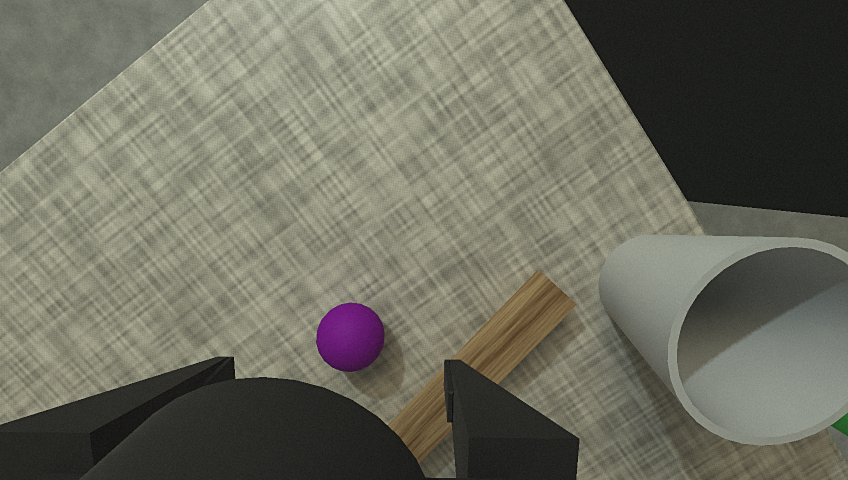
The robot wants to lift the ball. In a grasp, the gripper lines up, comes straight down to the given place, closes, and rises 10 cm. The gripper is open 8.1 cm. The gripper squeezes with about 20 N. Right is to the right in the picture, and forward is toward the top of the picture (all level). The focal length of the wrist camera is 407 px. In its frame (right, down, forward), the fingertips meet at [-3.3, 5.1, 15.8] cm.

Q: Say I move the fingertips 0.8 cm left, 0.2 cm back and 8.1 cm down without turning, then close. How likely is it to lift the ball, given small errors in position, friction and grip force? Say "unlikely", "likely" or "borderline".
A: borderline

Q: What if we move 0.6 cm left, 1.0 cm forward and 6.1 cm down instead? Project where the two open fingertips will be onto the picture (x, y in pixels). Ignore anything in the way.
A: [274, 297] and [426, 299]

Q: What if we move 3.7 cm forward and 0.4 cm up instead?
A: [222, 280] and [445, 283]

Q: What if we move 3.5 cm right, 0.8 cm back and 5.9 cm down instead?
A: [351, 330] and [503, 332]
